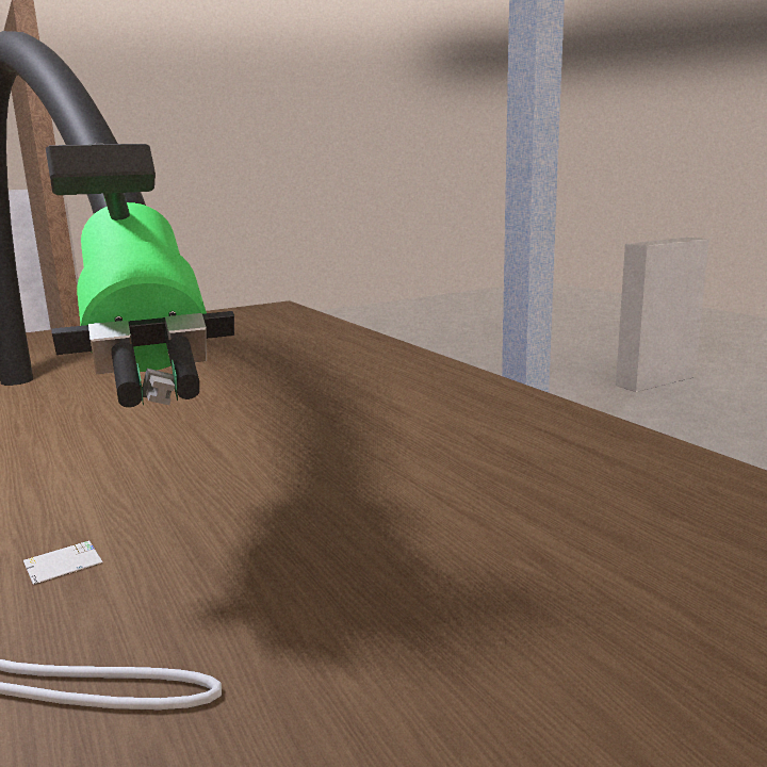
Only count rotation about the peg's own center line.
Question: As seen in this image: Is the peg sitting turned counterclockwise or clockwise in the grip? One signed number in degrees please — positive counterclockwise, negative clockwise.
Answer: -21

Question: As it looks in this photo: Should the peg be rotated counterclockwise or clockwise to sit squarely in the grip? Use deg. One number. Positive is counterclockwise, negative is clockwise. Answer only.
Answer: +21

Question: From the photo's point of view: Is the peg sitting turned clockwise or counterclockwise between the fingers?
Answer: clockwise
